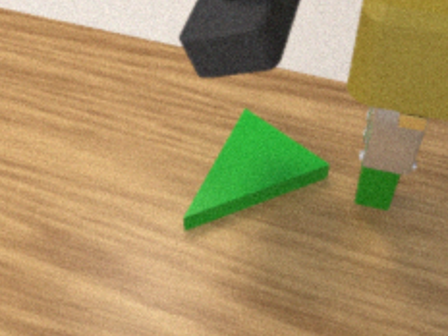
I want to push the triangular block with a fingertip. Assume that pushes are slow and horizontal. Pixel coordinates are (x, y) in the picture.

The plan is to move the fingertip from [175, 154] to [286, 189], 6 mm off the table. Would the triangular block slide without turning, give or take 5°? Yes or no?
No
